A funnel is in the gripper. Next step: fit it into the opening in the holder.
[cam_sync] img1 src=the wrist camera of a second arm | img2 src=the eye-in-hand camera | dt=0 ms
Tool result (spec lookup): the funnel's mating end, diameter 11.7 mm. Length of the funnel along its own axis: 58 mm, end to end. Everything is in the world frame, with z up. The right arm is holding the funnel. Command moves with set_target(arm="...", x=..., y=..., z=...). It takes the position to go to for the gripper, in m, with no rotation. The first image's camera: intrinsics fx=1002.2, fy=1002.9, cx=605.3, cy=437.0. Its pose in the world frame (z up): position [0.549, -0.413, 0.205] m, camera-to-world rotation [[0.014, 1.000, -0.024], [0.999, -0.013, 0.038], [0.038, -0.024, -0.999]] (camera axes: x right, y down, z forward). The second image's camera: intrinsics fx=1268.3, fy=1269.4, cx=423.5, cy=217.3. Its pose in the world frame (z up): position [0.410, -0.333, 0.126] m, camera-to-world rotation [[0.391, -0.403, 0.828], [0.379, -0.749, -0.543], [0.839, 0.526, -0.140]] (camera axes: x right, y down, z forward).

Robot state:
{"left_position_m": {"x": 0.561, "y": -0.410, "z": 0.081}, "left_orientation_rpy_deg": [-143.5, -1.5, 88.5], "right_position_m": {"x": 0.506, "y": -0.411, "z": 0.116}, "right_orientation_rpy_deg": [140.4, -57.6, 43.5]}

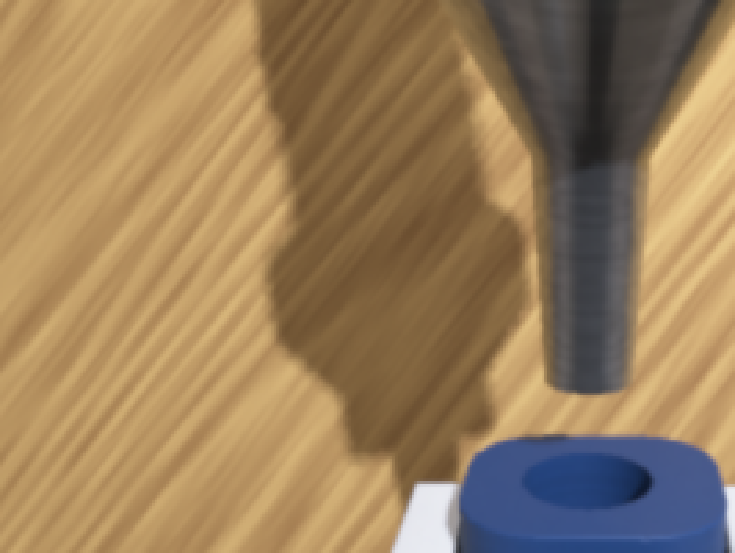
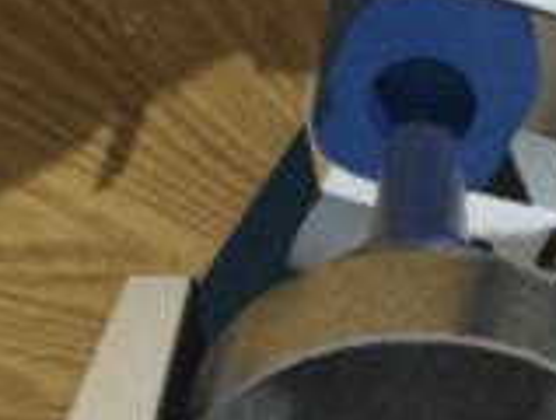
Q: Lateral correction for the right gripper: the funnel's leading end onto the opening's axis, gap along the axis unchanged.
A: set_target(arm="right", x=0.506, y=-0.411, z=0.116)
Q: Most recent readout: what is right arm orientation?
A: [140.4, -57.6, 43.5]
